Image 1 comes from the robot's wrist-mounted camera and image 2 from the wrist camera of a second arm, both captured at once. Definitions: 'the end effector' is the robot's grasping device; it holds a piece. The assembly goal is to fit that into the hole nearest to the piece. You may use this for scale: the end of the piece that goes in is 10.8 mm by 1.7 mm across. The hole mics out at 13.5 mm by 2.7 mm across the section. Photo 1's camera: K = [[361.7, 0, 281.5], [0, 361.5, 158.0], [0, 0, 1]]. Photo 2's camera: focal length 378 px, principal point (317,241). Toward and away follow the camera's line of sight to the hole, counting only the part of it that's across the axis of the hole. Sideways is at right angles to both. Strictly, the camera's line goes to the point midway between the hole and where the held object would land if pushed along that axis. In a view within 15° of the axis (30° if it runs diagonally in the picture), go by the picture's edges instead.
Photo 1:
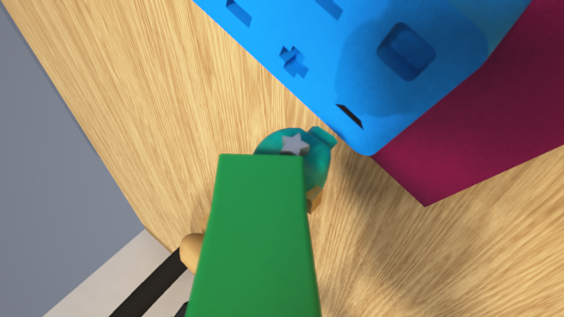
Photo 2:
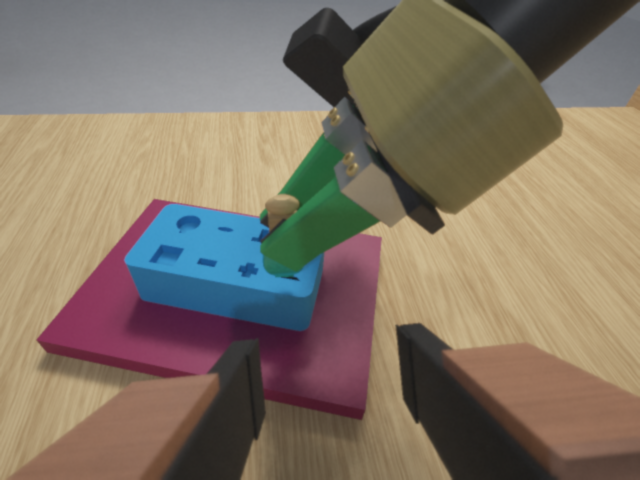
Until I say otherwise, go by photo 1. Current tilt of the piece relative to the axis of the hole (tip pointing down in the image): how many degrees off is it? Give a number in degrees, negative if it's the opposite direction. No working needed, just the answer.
-0.5
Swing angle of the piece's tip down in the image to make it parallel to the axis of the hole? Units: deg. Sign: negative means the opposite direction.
0.5
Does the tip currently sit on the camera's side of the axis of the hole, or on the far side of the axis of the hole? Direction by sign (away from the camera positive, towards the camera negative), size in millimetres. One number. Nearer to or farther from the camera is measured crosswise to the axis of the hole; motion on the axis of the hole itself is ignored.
6
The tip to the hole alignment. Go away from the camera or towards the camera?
towards
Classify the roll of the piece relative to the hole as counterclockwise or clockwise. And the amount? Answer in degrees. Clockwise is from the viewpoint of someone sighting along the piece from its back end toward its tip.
17.5° counterclockwise
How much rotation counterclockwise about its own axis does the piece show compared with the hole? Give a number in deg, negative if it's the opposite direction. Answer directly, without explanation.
17.5
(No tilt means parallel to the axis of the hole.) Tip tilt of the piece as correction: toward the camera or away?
As correction, the tip should be tilted 4.6° away from the camera.
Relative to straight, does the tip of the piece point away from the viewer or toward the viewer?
toward
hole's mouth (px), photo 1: (350,114)
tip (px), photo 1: (325,132)
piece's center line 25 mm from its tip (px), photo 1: (277,181)
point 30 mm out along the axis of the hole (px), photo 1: (295,170)
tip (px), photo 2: (284,275)
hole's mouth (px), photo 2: (290,277)
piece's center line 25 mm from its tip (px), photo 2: (283,247)
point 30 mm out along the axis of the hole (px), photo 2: (290,242)
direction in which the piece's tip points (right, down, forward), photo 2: [-0.05, 0.66, 0.75]
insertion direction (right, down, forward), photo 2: [-0.06, 0.72, 0.69]
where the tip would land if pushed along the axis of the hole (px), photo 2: (284,284)
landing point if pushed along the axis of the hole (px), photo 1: (338,119)
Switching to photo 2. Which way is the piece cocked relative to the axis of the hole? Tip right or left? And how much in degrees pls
0.9° right
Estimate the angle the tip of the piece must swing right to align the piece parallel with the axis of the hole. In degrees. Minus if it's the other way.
-0.9
